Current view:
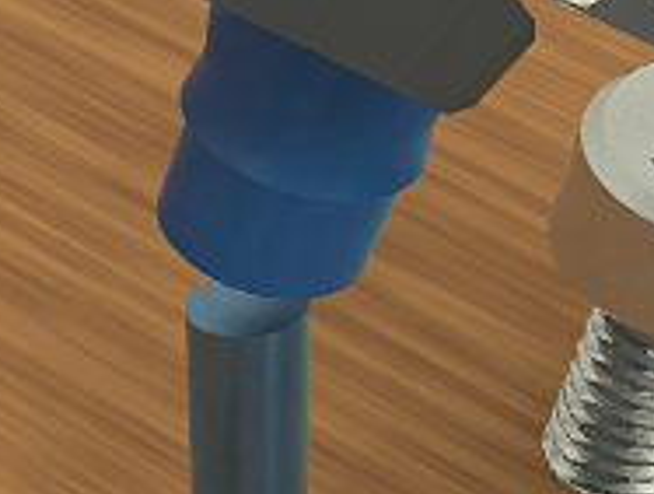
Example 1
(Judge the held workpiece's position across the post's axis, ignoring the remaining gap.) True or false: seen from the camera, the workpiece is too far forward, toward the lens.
False

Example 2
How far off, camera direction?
0.9 mm too far from the camera.

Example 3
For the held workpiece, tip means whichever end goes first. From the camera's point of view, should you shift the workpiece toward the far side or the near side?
The near side

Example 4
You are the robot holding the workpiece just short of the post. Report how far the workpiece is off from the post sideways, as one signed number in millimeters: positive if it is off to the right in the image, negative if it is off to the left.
+1.0 mm

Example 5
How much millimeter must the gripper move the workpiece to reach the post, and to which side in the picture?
1.0 mm to the left

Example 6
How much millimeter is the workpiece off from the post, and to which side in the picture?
1.0 mm to the right

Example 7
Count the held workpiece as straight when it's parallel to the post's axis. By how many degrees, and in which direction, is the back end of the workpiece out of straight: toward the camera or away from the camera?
5°, toward the camera

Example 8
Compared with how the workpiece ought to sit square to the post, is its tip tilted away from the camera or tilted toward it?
Away from the camera

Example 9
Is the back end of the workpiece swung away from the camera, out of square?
No

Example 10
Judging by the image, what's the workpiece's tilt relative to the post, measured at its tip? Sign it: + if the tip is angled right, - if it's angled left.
-19°
